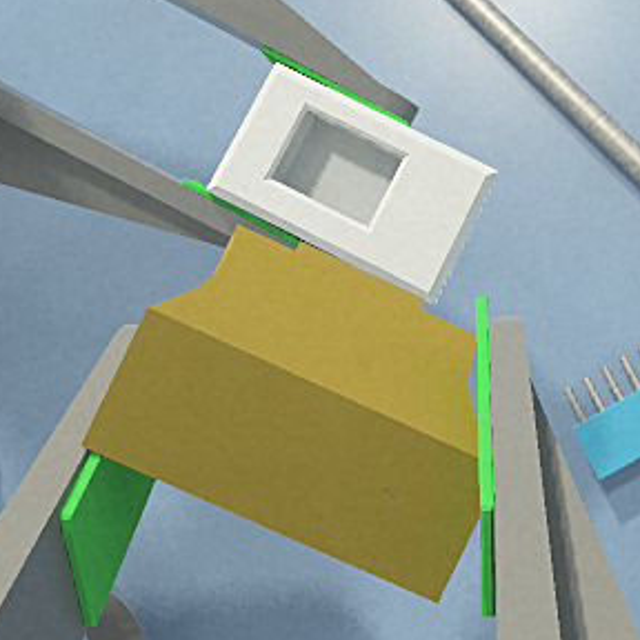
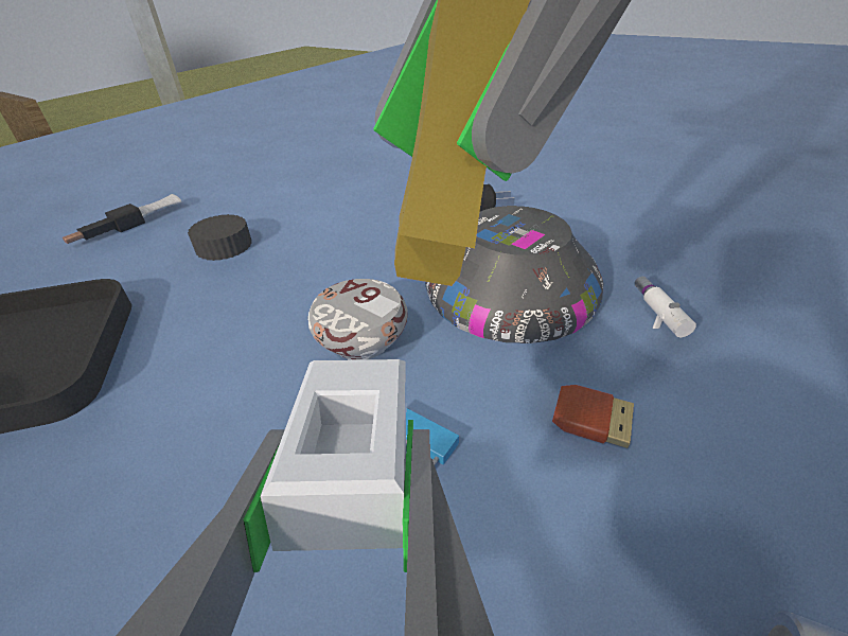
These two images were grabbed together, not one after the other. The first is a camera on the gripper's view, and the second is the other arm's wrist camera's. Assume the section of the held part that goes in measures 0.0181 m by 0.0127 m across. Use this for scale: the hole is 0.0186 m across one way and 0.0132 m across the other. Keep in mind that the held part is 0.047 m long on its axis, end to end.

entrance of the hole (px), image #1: [336, 167]
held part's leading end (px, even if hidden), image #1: [344, 307]
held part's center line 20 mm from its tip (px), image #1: [328, 355]
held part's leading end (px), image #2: [422, 272]
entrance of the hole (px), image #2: [341, 419]
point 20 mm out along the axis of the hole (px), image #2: [332, 334]
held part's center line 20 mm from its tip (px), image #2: [441, 175]
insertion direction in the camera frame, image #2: [0.00, 0.89, 0.45]
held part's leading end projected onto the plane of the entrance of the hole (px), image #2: [422, 377]
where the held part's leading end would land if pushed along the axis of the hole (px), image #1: [366, 301]
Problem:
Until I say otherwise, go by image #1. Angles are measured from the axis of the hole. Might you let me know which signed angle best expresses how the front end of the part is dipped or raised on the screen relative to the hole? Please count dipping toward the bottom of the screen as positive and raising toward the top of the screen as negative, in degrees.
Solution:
-13°
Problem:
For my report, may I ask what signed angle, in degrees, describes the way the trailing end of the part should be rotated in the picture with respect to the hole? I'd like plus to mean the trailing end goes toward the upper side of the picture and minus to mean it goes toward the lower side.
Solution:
+13°
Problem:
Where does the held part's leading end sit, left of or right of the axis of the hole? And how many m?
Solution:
0.006 m right
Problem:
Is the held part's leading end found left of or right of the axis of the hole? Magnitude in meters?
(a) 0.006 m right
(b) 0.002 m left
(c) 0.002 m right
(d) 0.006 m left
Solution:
a
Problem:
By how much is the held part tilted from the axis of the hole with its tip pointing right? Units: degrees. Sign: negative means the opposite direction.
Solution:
-3
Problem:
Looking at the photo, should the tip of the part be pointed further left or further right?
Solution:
It should be pointed further right.
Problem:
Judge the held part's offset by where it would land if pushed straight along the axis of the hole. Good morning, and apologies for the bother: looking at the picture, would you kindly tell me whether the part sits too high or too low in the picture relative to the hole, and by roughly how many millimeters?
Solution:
Too low, by 22 mm
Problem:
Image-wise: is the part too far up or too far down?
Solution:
Too far down
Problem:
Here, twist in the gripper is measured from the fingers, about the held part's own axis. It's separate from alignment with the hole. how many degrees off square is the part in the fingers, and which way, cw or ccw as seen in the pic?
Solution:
27° cw
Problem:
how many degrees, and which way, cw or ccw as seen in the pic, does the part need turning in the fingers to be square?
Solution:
27° ccw
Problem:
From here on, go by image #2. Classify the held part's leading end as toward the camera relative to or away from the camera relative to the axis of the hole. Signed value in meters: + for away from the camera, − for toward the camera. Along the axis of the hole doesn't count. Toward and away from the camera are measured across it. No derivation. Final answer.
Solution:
0.013
